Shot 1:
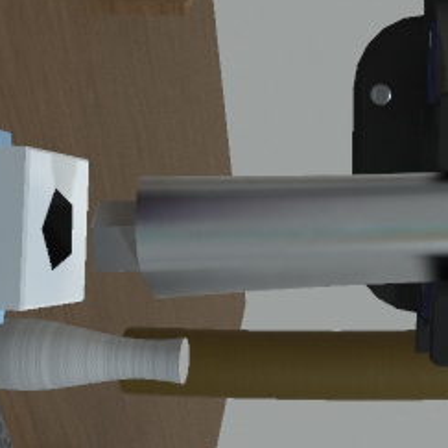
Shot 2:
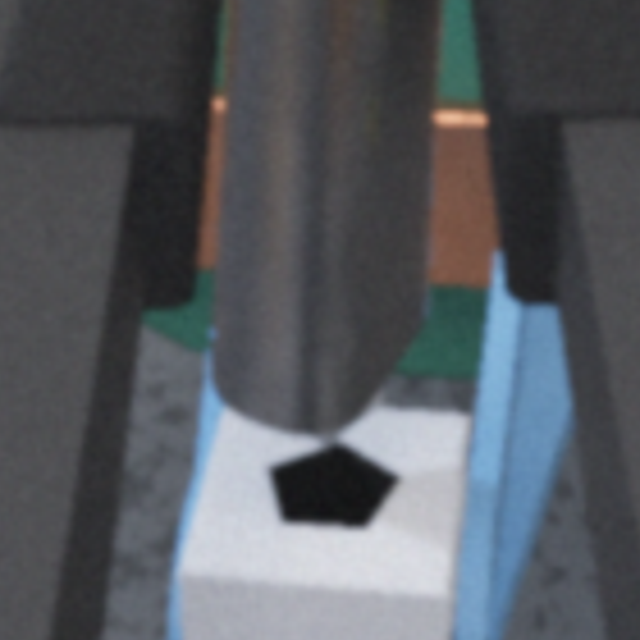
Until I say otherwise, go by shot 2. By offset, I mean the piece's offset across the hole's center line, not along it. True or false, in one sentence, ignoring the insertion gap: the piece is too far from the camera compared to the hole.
True, it is too far from the camera.
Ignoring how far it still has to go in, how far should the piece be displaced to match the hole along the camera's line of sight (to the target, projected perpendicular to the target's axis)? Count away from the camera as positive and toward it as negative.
-2.5 mm
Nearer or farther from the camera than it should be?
farther
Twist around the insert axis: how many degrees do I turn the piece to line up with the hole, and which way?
19°, counterclockwise
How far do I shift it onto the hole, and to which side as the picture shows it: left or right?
0.9 mm to the right
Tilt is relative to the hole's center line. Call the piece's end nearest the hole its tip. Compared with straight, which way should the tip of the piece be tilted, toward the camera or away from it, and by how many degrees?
Toward the camera, 9°
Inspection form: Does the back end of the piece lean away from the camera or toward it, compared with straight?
The back end leans 9° toward the camera.
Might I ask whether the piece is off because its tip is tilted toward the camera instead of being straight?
No
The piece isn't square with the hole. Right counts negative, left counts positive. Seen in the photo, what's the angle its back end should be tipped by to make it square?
3°
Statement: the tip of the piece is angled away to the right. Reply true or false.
false
